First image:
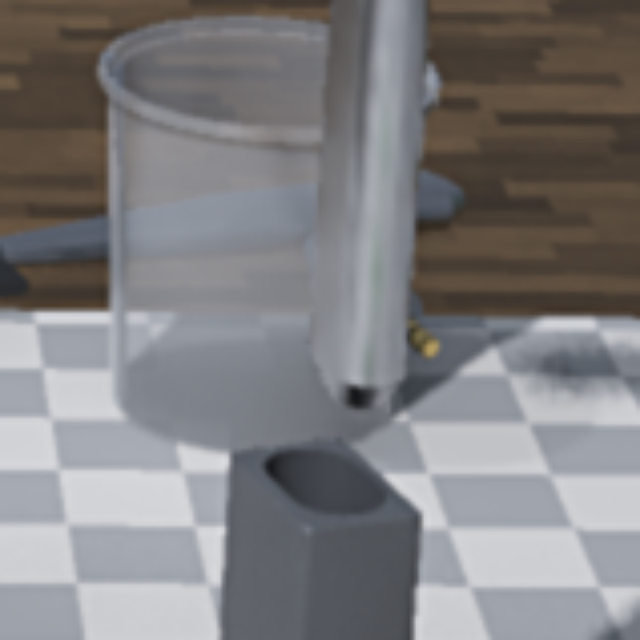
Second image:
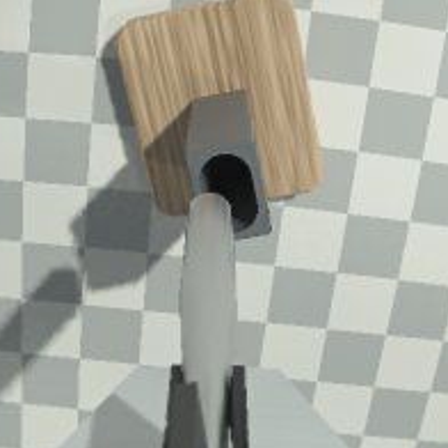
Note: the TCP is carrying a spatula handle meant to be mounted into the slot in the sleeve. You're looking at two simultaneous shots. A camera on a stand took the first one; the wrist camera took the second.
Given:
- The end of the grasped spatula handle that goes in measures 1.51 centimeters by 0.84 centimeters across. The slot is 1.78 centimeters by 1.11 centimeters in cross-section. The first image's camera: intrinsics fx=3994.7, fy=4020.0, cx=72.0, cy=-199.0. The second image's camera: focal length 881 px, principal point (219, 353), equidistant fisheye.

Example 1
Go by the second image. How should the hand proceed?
Turn the spatula handle 4 degrees counterclockwise, as seen from its back end. Move the spatula handle 3.5 mm right and 2.7 mm closer to the camera. Then slide it straight in.
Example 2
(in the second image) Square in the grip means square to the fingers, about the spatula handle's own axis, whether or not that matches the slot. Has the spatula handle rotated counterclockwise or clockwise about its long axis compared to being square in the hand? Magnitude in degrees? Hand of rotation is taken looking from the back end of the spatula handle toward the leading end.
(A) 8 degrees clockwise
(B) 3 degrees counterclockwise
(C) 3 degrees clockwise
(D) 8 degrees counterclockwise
D
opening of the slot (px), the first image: (324, 481)
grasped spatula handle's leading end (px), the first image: (354, 392)
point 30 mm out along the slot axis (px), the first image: (340, 233)
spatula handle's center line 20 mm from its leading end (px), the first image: (365, 227)
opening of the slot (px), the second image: (228, 193)
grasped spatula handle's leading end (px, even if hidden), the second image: (211, 221)
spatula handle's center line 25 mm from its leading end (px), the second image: (210, 271)
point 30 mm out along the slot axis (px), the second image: (230, 247)
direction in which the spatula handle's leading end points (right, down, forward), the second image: [0.00, -0.48, 0.88]
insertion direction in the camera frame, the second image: [0.00, -0.48, 0.88]
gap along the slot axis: 9.6 mm
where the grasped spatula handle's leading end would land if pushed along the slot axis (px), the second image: (212, 205)
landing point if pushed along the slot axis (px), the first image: (349, 470)
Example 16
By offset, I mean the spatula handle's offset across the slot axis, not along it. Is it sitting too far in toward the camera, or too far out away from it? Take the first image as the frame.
Too far out away from it
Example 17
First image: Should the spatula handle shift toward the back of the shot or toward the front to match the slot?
Toward the front
